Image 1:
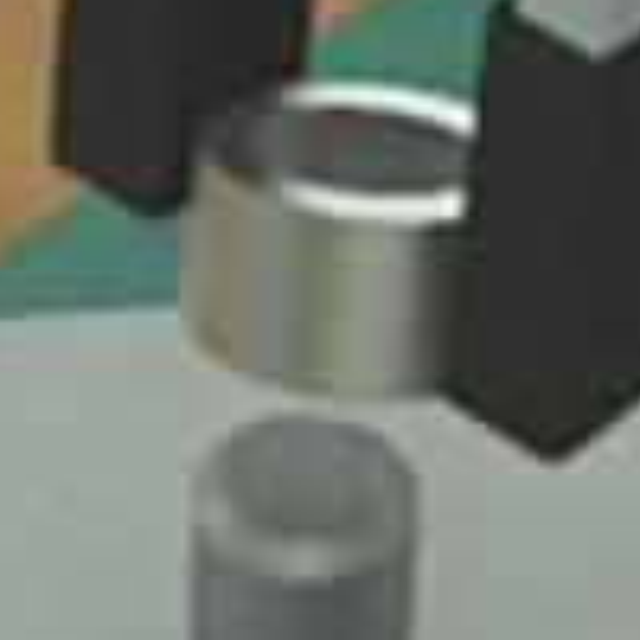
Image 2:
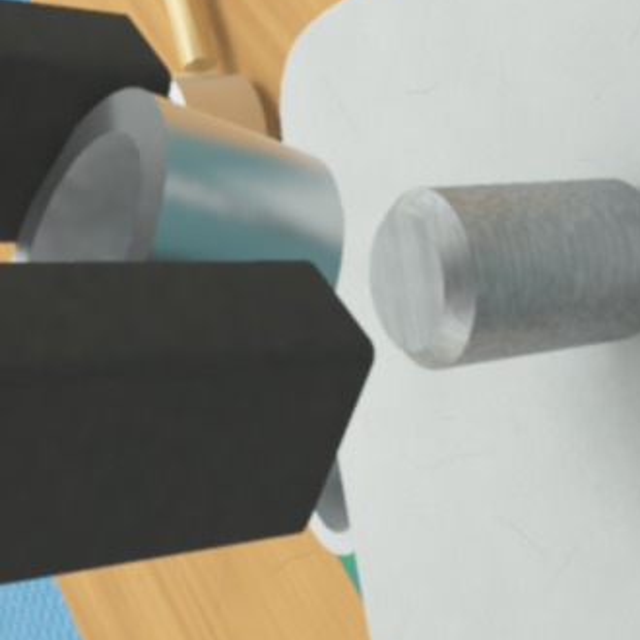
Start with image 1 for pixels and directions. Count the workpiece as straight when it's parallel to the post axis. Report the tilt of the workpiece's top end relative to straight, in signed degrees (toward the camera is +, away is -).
-21°

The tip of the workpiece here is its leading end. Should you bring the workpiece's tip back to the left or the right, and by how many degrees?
The right, 4°

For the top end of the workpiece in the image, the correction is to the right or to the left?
left

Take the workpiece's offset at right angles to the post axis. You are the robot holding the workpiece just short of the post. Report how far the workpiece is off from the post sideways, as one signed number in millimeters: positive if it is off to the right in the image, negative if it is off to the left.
+3 mm
